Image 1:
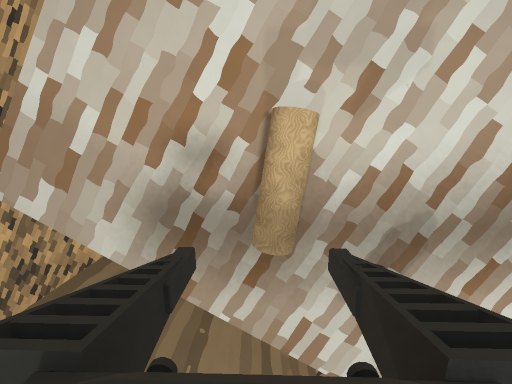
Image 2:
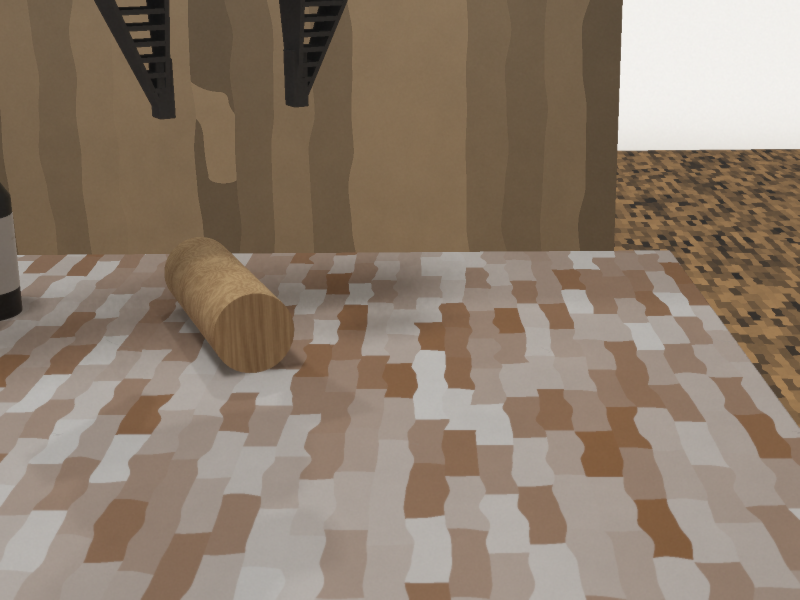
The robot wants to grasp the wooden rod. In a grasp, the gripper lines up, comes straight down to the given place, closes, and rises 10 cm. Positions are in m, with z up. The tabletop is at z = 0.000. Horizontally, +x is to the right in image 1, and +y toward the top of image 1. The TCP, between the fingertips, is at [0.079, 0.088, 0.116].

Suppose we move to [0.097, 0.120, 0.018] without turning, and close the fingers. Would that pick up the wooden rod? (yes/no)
yes
